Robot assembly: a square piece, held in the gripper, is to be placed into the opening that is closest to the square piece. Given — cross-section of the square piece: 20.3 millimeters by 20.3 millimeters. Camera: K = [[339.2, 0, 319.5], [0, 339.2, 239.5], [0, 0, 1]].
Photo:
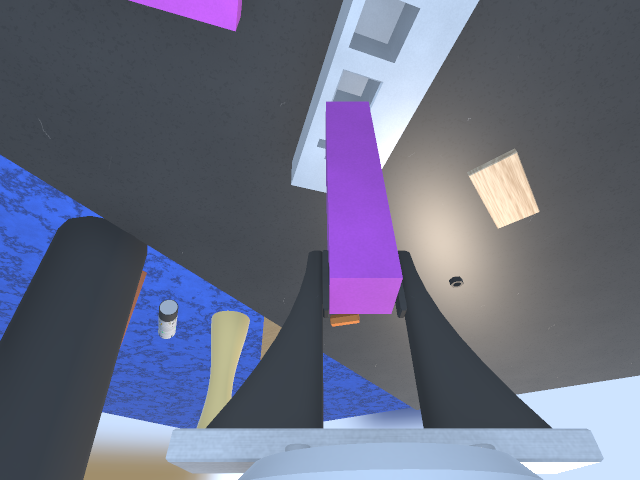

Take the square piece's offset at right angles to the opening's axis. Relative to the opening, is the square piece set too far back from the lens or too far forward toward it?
Too far forward toward the lens, 3.1 mm.
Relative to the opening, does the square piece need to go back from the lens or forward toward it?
Back from the lens, 3.1 mm.
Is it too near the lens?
Yes
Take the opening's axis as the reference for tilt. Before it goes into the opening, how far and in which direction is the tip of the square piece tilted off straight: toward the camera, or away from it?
2° away from the camera
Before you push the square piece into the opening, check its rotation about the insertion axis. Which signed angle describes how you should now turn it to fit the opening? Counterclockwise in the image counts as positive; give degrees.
-18°
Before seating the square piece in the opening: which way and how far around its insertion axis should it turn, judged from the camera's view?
clockwise 18°
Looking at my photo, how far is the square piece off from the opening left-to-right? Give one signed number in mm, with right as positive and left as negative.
-6.8 mm
